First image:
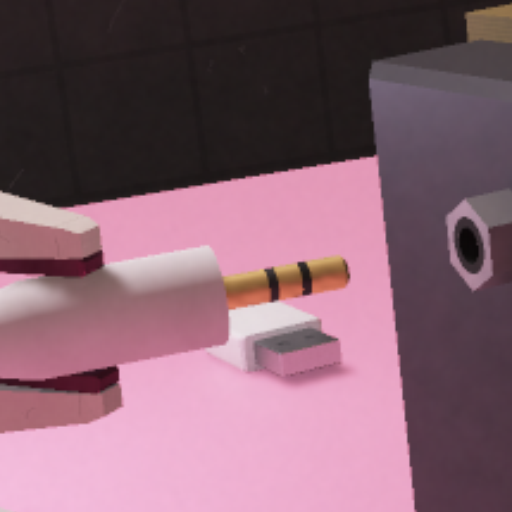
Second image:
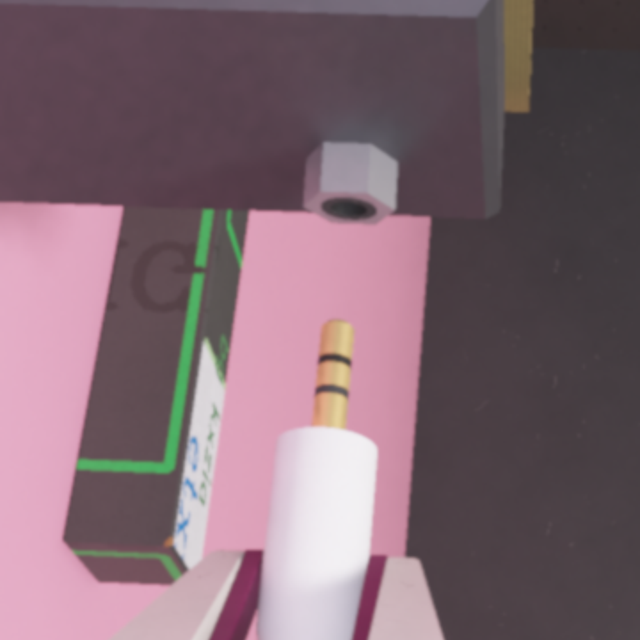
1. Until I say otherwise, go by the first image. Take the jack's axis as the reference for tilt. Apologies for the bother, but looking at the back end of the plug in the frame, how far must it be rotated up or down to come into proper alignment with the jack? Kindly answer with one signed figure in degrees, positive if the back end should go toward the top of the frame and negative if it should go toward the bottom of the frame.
-2.6°
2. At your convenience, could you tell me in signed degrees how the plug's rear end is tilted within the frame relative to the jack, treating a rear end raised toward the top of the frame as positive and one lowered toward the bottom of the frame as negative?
+2.6°
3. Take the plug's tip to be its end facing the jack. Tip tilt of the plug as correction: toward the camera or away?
As correction, the tip should be tilted 9.9° away from the camera.
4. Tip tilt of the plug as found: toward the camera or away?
As found, the tip is tilted 9.9° toward the camera.
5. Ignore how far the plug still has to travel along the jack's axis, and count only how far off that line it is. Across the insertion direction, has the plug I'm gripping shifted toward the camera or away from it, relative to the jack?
It has shifted away from the camera.
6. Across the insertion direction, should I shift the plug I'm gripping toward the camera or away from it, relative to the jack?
I should shift it toward the camera.
